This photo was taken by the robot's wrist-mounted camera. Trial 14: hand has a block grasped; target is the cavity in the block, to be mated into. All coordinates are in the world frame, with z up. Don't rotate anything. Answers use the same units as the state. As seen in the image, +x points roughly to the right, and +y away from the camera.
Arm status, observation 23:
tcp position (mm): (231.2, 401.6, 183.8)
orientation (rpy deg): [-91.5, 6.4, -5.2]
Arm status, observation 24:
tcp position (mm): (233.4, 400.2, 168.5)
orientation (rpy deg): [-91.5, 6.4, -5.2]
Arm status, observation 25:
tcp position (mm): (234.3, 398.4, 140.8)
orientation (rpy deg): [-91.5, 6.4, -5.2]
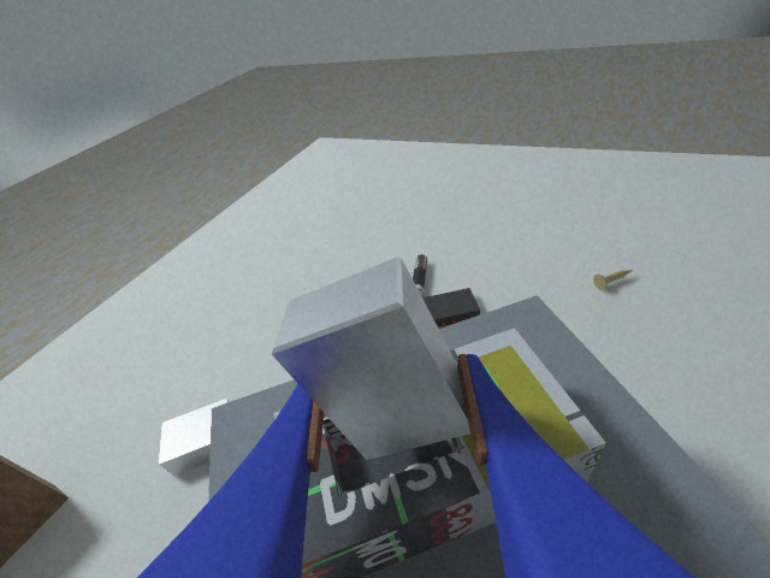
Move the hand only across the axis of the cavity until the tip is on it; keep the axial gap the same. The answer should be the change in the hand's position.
(-8.4, 0.0, 0.0)

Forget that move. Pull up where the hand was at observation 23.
(231.2, 401.6, 183.8)
